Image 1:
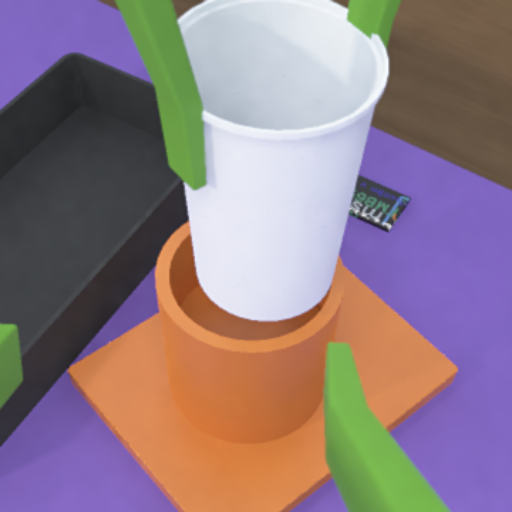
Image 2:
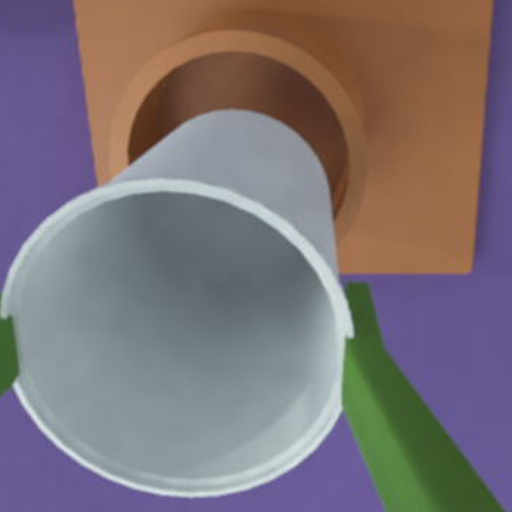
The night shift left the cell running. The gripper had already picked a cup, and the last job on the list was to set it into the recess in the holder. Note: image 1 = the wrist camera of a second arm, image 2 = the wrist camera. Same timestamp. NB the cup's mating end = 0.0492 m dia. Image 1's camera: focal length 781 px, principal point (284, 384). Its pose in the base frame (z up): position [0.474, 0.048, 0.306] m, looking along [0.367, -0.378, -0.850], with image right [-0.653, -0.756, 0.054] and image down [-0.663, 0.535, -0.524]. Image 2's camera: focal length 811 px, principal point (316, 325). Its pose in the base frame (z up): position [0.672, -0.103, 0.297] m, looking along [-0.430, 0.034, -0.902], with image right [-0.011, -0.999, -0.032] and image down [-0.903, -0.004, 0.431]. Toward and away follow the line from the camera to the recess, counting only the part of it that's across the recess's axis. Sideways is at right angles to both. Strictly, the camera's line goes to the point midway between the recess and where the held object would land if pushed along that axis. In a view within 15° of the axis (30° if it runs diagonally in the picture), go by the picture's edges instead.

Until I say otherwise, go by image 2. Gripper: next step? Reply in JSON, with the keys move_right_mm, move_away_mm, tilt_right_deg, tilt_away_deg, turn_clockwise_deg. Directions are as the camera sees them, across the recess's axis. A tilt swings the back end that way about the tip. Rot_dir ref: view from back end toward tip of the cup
{"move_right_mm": -3.7, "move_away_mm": -6.0, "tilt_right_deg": 0, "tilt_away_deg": 0, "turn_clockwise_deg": 0}
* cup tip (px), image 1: (265, 265)
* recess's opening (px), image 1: (250, 273)
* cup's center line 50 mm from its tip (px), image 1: (270, 157)
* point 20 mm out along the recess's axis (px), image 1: (251, 237)
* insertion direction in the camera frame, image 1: [-0.05, 0.52, 0.85]
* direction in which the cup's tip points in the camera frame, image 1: [-0.05, 0.52, 0.85]
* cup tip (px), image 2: (237, 204)
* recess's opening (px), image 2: (238, 167)
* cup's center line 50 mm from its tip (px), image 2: (208, 275)
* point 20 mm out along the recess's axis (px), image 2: (228, 187)
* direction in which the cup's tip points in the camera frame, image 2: [0.03, -0.43, 0.90]
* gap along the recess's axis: 10.9 mm
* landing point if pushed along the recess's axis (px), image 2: (242, 192)
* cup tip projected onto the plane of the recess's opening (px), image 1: (264, 284)
